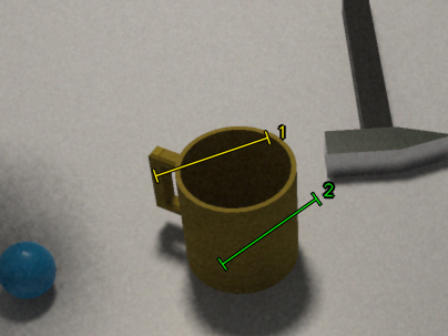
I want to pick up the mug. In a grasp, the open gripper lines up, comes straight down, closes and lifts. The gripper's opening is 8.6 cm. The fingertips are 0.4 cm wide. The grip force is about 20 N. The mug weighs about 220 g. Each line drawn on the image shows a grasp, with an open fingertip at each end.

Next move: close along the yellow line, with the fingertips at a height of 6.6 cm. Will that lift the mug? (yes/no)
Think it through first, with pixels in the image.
Open fingertips: (155, 175) and (267, 137)
Way in: clear.
The fingers overlap it by 1.9 cm from their tips.
Width at the pads: 5.0 cm
Once gripped, the pads press on it about 5° from head-on.
Weight: about 220 g
Center of mass: (232, 214), 3.2 cm horizontally from the middle of where it's gripped
The pads can hold that.
Answer: yes
